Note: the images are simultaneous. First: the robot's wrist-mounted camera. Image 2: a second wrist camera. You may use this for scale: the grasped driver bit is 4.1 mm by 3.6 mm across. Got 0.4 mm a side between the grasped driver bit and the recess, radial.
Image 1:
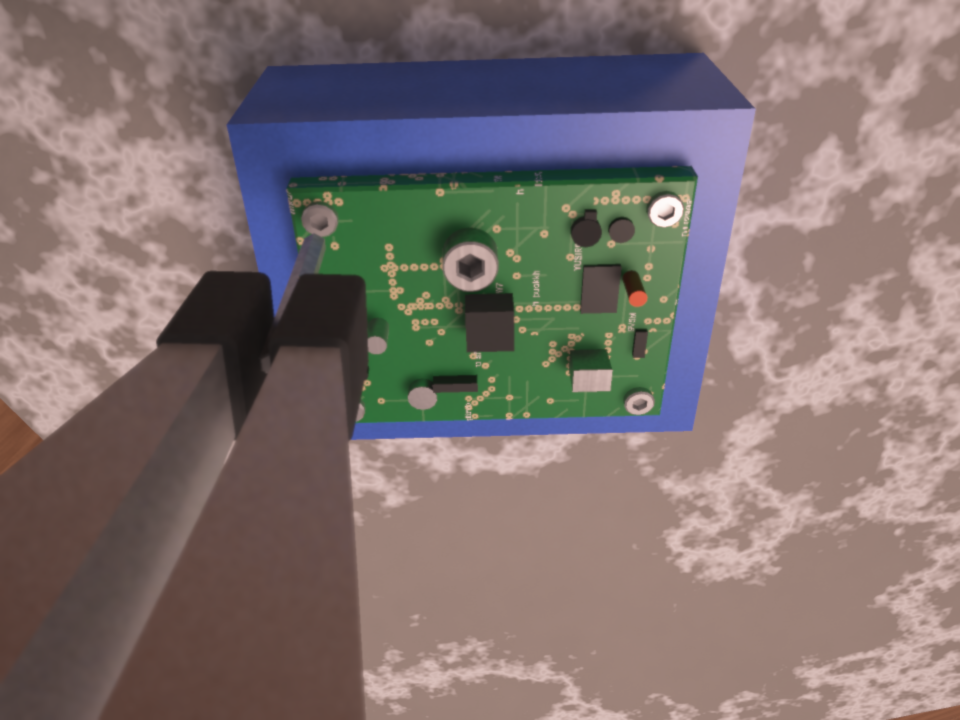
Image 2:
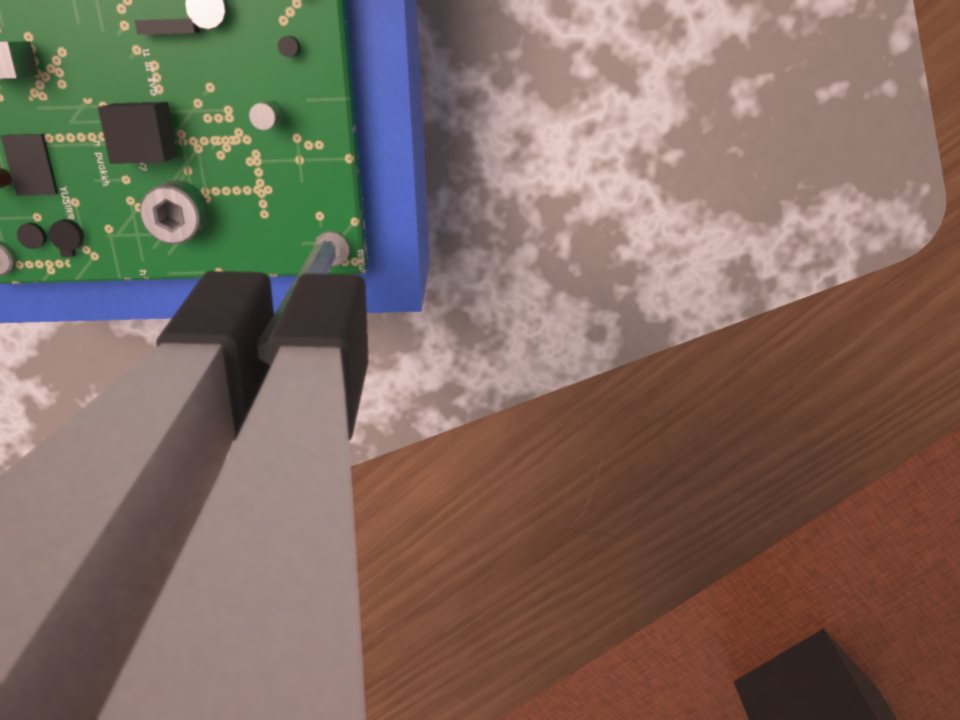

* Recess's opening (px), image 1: (470, 268)
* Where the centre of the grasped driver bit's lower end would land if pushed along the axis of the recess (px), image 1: (316, 239)
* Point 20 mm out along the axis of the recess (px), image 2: (121, 246)
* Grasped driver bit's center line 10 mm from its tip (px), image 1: (306, 268)
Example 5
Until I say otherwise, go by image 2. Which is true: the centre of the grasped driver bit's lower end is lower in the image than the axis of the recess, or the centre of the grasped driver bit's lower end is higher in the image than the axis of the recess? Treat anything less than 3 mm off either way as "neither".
Lower
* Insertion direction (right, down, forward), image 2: [0.00, -0.40, 0.92]
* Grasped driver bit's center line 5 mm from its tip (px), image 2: (320, 260)
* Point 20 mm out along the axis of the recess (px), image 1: (471, 330)
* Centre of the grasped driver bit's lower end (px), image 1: (315, 243)
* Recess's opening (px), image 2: (168, 215)
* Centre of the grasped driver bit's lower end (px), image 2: (325, 250)
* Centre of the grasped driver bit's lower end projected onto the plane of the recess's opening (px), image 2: (327, 248)
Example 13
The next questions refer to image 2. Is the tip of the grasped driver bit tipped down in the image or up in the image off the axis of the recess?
Up
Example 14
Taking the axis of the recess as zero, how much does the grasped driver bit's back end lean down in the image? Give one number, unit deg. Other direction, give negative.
4
